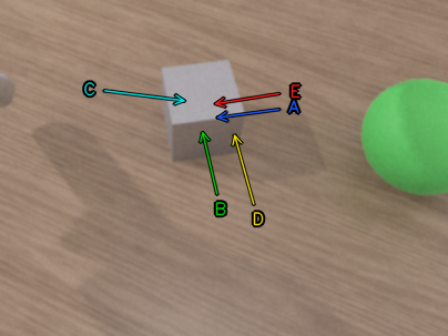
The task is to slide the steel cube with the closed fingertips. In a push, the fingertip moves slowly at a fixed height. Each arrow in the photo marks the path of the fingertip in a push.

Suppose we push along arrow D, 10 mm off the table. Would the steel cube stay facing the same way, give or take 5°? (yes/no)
no
